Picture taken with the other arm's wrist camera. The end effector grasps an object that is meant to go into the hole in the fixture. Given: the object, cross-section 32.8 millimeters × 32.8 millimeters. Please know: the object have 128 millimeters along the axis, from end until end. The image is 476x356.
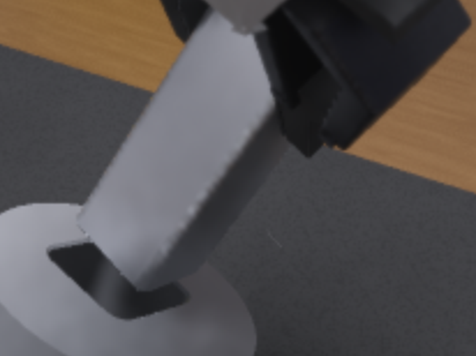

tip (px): (136, 246)
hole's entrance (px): (119, 274)
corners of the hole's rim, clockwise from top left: (41, 248), (119, 234), (194, 298), (119, 321)
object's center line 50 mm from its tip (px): (221, 123)
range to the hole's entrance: 27.2 cm
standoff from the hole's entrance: 10 mm
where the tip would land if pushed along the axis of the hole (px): (124, 273)
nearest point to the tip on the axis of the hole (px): (131, 247)
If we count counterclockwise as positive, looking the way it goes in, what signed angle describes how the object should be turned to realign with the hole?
-4°
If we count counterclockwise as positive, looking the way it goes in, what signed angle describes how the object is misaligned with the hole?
4°
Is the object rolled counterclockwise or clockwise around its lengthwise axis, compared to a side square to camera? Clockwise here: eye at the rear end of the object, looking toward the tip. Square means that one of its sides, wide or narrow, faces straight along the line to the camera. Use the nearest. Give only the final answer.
clockwise
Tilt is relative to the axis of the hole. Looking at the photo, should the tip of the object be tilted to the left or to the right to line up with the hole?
To the right.
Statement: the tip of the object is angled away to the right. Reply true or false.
false
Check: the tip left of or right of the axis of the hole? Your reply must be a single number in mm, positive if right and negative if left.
+1
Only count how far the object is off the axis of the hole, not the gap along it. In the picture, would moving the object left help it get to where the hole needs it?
Yes
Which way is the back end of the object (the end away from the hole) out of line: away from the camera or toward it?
Toward it
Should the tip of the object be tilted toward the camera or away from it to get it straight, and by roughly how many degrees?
Toward the camera, 6°
